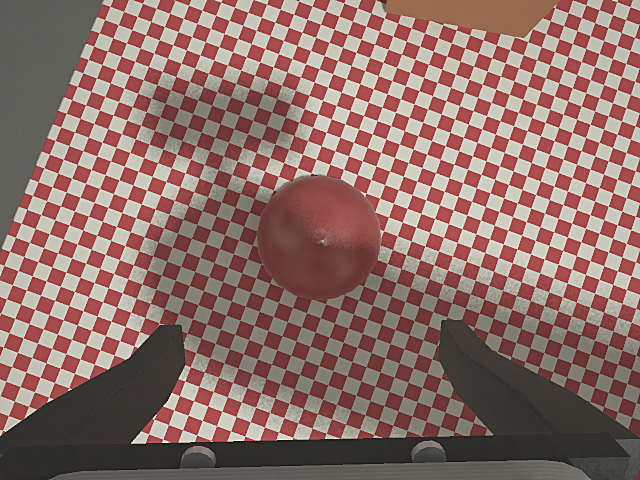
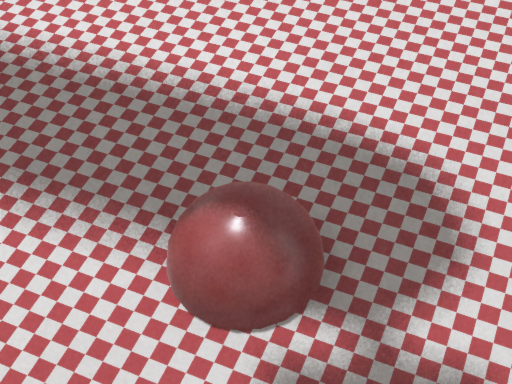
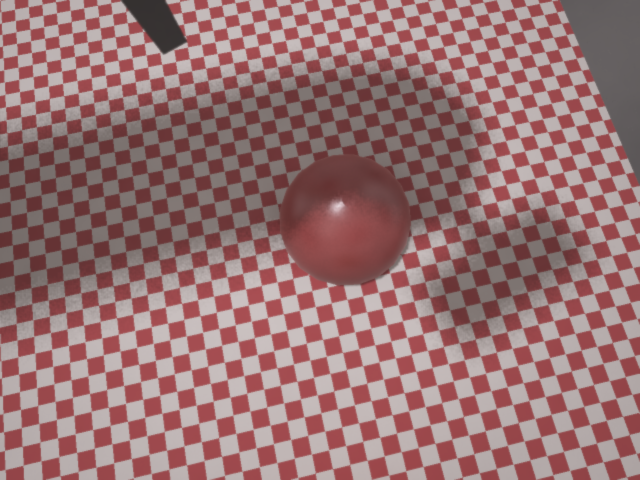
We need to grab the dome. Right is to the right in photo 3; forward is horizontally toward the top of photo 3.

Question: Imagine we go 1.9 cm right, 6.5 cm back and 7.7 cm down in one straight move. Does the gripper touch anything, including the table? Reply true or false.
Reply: false
